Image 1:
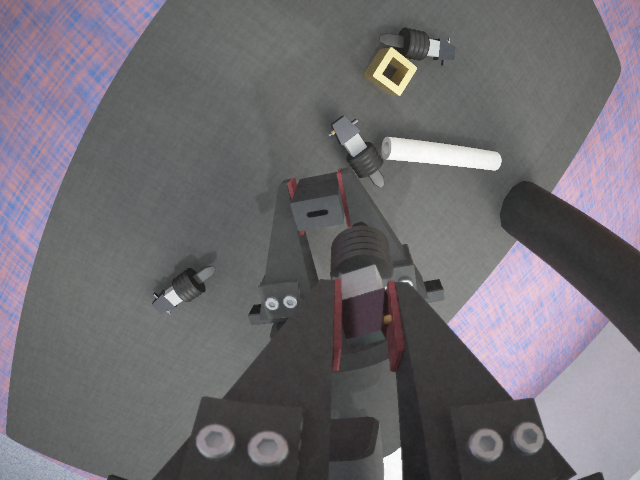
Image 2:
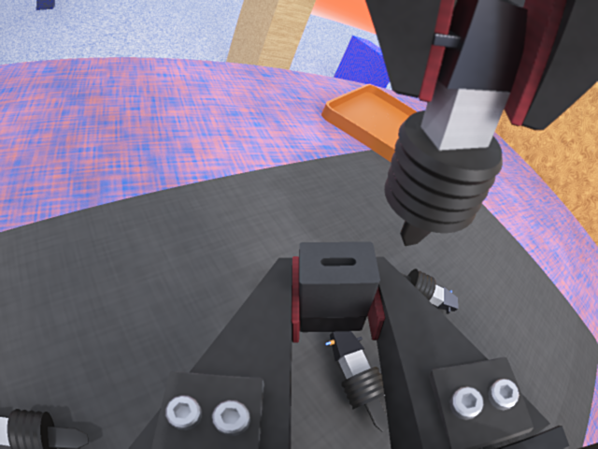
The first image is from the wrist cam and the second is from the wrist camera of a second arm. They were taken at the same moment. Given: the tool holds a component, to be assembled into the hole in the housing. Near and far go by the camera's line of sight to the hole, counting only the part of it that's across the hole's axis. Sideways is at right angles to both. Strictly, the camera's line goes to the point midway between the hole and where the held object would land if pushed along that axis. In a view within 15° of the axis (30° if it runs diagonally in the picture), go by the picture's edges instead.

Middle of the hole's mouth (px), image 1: (317, 213)
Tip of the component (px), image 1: (358, 223)
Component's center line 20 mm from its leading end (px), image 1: (360, 260)
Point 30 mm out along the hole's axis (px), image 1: (308, 260)
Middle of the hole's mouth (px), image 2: (338, 261)
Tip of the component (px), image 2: (411, 243)
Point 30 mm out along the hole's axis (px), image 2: (354, 146)
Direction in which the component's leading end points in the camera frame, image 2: [-0.01, 0.66, 0.75]
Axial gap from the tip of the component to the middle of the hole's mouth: 8.5 mm
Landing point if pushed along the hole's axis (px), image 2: (401, 268)
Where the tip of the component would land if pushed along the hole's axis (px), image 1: (357, 212)
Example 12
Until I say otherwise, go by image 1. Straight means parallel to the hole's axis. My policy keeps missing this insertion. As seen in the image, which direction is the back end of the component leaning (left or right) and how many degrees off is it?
Right, 2 degrees
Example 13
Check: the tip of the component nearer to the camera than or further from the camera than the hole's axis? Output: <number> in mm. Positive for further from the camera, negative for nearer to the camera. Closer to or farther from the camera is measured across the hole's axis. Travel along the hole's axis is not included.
-1.7
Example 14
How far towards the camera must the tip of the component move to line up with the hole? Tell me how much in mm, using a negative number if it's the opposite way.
-1.7
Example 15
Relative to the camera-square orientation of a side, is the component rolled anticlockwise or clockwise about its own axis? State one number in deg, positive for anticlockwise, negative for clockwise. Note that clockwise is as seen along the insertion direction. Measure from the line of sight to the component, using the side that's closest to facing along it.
17
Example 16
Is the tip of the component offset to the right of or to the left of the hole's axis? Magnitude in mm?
14.5 mm right
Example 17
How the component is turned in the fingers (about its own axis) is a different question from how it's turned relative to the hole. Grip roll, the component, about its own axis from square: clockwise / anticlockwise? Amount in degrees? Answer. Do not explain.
26 deg anticlockwise
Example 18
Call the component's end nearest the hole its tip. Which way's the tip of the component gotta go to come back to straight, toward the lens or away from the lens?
Away
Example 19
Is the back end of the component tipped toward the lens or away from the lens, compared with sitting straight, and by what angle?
Away from the lens, 4°
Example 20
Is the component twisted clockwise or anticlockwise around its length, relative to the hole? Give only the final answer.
Anticlockwise
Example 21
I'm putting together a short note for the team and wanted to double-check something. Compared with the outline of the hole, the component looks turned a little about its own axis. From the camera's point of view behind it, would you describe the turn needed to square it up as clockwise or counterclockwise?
Clockwise
